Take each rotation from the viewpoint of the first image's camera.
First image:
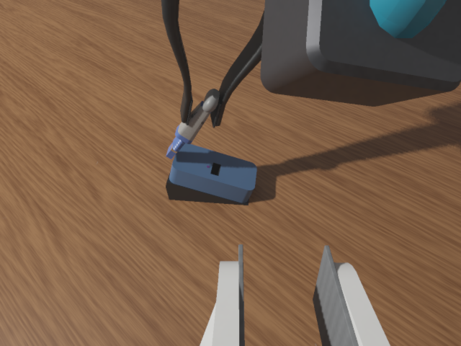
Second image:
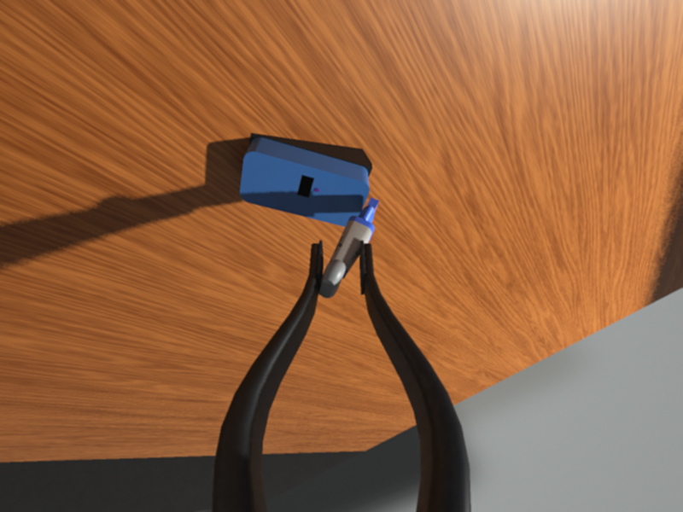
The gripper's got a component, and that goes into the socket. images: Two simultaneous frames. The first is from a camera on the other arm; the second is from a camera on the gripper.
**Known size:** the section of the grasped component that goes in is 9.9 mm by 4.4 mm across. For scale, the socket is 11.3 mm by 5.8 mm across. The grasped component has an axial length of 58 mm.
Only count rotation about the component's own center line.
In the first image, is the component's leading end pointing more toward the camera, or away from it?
away

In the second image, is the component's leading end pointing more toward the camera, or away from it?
away

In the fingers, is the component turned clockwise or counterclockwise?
clockwise

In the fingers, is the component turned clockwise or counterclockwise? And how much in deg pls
clockwise, 14 degrees
